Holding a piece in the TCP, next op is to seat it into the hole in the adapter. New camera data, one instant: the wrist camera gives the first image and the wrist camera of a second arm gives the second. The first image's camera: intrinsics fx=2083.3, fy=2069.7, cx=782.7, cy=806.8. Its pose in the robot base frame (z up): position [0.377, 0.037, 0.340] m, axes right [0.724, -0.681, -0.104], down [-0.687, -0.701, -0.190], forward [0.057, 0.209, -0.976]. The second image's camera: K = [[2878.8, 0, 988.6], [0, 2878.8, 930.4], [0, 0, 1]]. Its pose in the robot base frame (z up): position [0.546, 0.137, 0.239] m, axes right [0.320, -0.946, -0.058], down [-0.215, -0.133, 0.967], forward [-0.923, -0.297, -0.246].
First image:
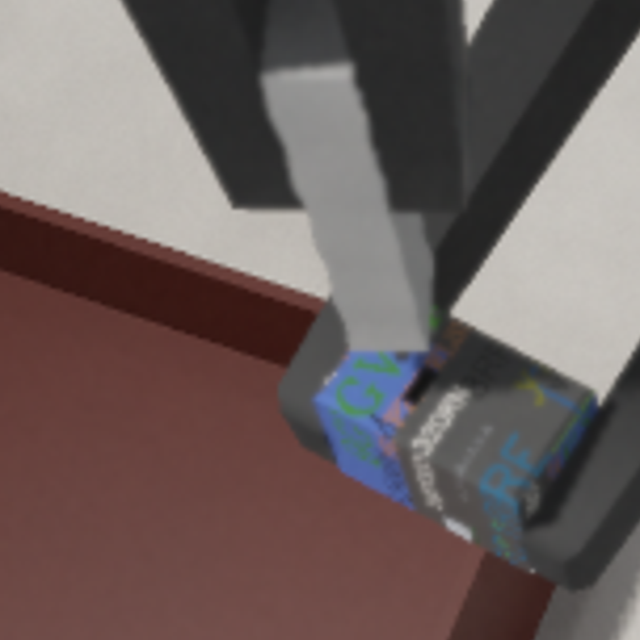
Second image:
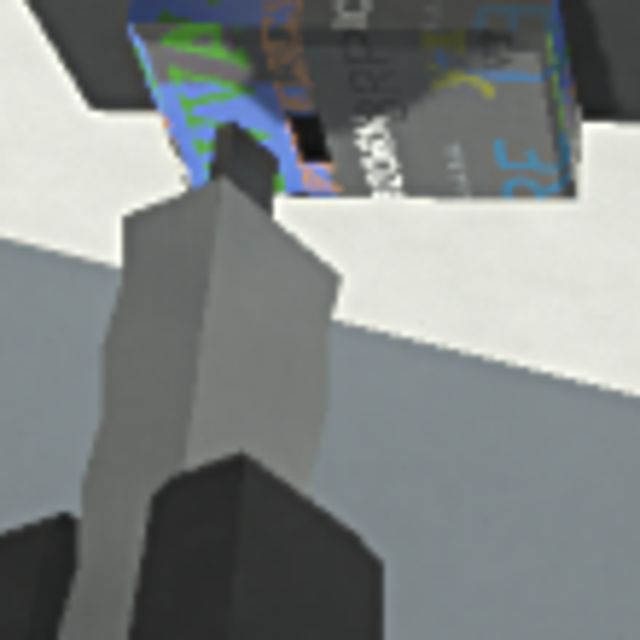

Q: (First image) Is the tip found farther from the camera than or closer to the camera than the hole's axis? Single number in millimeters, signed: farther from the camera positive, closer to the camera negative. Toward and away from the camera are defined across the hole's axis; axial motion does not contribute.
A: +3.5

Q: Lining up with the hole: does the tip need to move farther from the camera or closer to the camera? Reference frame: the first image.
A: Closer

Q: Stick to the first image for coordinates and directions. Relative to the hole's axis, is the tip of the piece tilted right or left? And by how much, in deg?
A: 0 degrees

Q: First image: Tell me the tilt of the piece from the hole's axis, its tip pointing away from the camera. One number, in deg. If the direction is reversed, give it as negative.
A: 0

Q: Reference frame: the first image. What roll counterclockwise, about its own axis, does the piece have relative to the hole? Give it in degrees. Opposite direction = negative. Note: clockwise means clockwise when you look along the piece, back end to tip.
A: +30

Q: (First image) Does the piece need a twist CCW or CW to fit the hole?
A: It needs a 30° twist CW.
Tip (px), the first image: [403, 344]
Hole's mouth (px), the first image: [420, 385]
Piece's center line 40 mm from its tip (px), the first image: [325, 77]
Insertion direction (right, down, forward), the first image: [-0.02, 0.31, 0.95]
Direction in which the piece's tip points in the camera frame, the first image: [-0.02, 0.31, 0.95]
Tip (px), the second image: [247, 141]
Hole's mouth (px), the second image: [309, 137]
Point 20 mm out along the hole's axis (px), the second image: [273, 434]
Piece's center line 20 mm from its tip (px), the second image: [208, 444]
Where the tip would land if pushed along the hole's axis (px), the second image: [251, 112]
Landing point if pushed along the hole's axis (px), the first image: [407, 355]

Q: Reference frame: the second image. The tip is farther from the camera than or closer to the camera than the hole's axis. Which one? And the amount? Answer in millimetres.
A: Closer, 1.3 mm

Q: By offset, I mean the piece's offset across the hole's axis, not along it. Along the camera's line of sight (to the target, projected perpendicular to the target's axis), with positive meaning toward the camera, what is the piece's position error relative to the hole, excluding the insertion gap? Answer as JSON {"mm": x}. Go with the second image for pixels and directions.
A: {"mm": 1.3}
